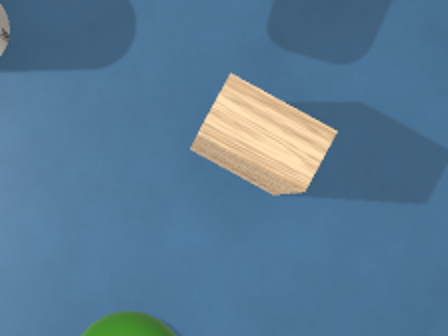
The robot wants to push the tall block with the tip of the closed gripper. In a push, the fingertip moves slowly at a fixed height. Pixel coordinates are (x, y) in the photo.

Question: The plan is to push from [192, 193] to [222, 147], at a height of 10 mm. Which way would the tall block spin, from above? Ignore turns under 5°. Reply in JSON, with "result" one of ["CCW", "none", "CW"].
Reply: {"result": "CW"}
